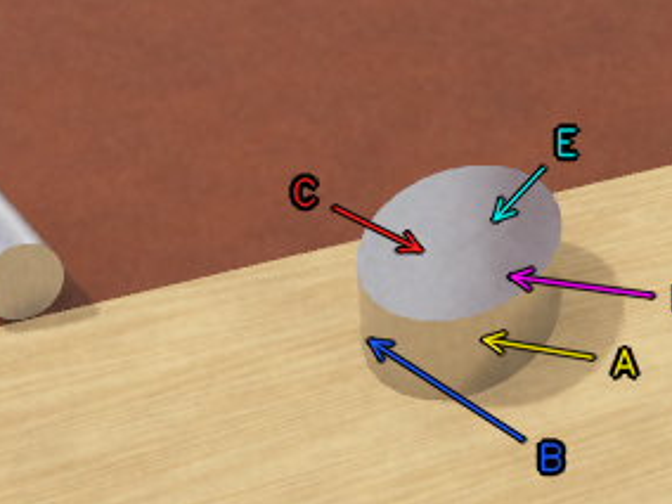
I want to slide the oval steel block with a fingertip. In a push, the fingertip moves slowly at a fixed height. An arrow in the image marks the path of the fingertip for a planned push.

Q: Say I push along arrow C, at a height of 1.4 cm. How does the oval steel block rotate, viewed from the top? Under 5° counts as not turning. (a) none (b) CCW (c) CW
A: a
